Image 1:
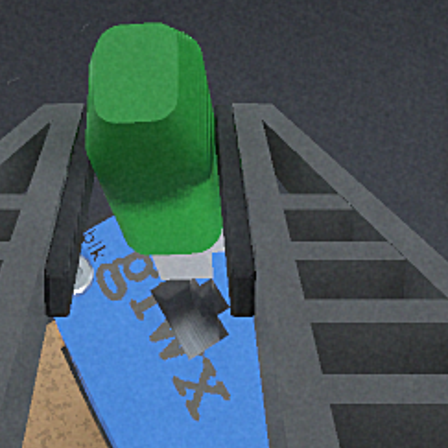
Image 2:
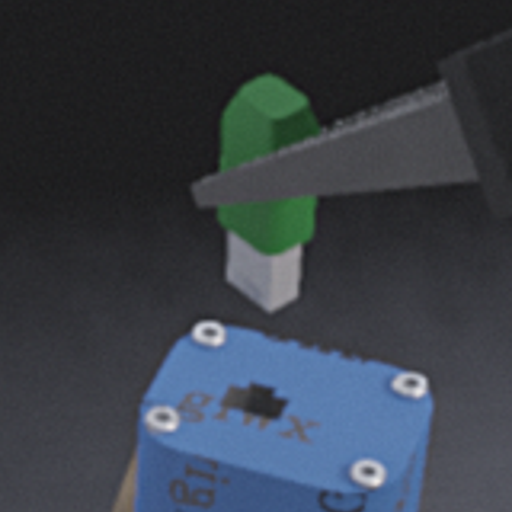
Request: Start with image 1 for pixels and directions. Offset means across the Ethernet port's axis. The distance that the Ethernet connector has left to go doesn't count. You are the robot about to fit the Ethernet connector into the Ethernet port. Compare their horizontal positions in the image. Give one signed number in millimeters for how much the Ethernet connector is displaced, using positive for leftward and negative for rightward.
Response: -1.0 mm
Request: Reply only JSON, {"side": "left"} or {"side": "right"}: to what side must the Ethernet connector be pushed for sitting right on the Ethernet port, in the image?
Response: {"side": "left"}
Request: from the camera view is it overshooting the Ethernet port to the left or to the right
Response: to the right
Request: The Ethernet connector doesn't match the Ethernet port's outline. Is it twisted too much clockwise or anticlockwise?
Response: clockwise
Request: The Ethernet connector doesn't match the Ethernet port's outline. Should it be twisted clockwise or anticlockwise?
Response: anticlockwise
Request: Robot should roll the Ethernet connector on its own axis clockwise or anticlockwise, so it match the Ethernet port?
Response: anticlockwise
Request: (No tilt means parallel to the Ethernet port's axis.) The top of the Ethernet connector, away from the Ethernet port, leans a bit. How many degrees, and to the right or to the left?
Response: 4° to the left
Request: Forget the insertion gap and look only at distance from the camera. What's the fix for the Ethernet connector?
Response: Move it toward the camera.
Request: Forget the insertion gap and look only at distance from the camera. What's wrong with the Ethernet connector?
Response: Too far from the camera.
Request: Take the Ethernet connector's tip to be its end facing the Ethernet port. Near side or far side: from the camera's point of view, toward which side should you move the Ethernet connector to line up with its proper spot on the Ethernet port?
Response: Near side
